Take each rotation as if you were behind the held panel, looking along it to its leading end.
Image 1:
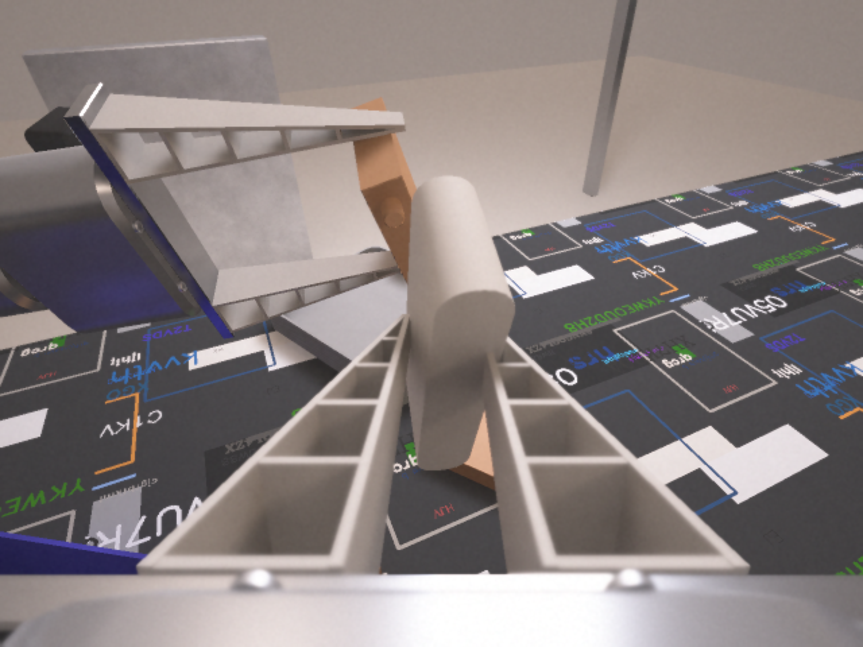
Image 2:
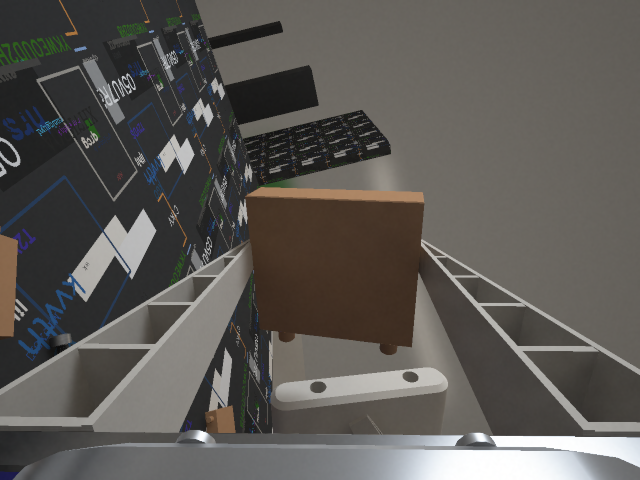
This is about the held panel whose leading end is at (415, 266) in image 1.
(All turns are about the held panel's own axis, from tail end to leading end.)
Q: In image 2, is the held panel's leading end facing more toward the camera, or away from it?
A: away

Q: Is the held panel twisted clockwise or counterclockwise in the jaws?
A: clockwise

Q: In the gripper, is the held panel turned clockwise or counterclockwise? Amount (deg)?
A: 11° clockwise
